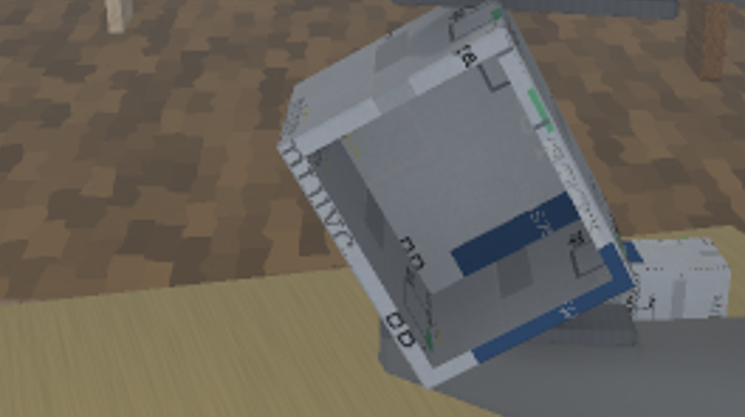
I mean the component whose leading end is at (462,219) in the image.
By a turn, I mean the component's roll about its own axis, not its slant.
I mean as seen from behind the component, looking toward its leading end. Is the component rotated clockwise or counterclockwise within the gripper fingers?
clockwise

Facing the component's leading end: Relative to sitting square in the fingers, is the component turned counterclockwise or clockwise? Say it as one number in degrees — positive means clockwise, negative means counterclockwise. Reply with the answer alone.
-31

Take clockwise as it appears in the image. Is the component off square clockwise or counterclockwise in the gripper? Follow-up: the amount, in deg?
counterclockwise, 31°
